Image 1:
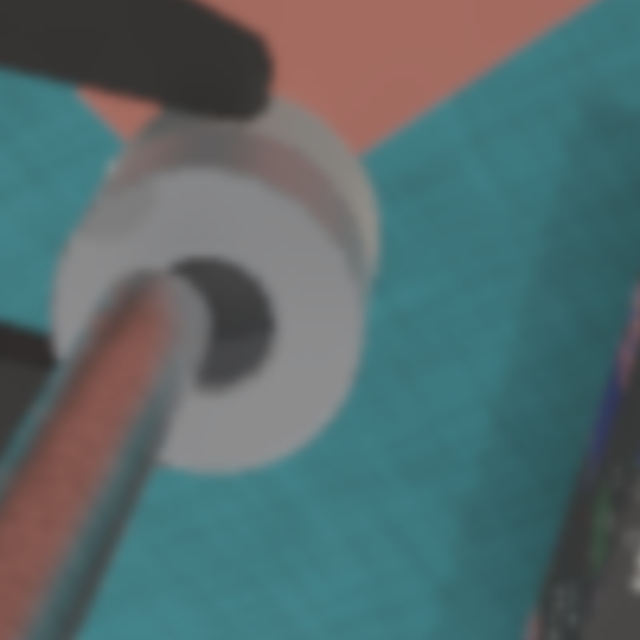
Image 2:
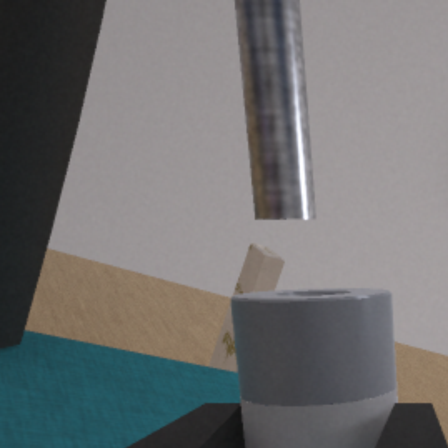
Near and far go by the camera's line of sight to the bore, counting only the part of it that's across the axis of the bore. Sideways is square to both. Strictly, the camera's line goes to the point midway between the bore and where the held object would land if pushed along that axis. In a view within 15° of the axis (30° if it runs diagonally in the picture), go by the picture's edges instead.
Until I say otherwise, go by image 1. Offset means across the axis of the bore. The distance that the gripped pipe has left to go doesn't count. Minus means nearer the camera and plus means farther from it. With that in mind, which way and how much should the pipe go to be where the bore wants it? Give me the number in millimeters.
+1.6 mm
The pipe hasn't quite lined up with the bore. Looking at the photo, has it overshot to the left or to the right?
It has overshot to the left.
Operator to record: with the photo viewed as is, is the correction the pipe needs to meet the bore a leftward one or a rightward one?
Rightward
